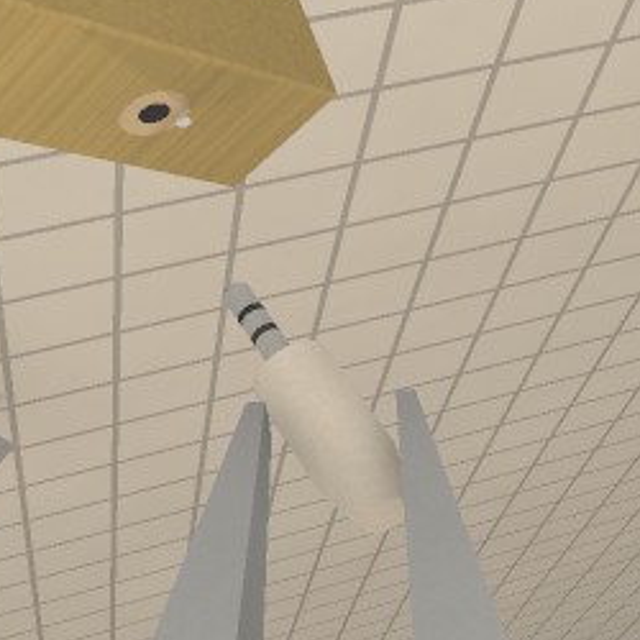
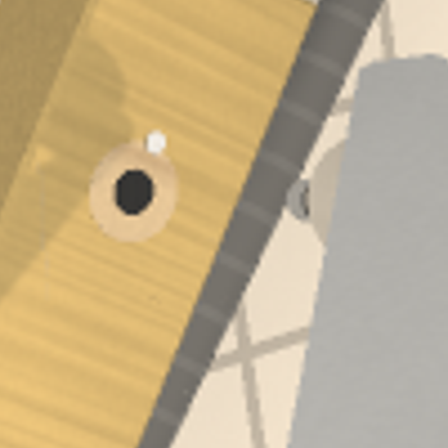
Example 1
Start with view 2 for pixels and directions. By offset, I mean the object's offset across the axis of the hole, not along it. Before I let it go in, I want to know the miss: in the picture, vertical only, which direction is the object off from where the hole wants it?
Up
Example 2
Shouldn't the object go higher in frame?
No
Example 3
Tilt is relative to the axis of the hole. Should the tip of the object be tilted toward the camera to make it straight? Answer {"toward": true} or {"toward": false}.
{"toward": true}
